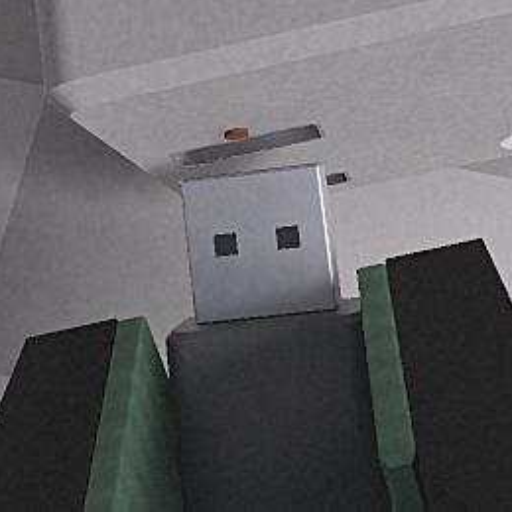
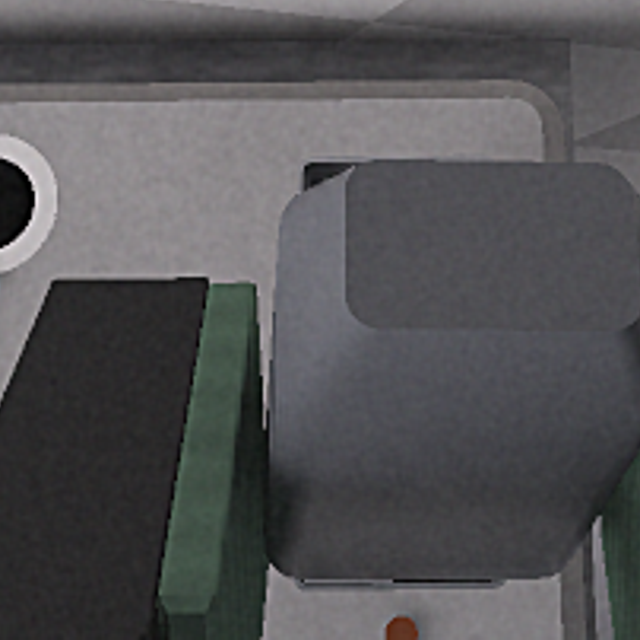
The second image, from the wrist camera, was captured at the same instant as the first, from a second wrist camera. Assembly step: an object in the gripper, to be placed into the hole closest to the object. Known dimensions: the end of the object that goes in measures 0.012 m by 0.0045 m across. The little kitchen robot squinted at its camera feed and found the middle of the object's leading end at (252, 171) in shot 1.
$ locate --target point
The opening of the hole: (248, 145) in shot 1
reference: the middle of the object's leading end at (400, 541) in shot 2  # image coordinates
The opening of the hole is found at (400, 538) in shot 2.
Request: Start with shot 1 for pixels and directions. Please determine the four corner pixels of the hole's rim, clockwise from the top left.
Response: (172, 154), (314, 123), (322, 137), (186, 166)
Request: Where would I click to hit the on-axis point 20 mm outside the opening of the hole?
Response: (289, 386)
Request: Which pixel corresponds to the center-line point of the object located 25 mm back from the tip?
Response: (289, 475)
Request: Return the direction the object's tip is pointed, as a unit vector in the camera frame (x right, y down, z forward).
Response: [-0.12, -0.98, 0.14]
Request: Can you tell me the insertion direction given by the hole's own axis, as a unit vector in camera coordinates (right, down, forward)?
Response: [-0.17, -0.91, 0.38]
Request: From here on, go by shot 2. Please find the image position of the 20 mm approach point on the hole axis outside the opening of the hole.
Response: (400, 536)
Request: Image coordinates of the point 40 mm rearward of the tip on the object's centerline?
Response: (476, 293)
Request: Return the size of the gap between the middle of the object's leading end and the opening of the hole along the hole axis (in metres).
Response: 0.0023 m
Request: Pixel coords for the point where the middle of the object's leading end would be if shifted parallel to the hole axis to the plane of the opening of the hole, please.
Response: (400, 541)
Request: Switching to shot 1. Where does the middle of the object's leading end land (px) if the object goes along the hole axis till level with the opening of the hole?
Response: (248, 145)
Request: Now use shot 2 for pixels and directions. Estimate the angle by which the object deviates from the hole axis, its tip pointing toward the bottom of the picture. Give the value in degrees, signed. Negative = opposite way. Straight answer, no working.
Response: 14
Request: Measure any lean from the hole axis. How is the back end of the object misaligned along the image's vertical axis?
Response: Tilted up
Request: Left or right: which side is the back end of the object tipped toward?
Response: Right
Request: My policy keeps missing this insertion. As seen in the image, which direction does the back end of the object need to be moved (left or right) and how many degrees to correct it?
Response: Left, 5 degrees
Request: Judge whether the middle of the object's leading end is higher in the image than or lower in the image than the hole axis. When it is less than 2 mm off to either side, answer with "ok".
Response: ok
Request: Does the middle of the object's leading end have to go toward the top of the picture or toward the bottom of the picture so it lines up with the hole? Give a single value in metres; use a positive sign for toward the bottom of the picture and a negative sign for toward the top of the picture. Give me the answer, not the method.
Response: -0.0002
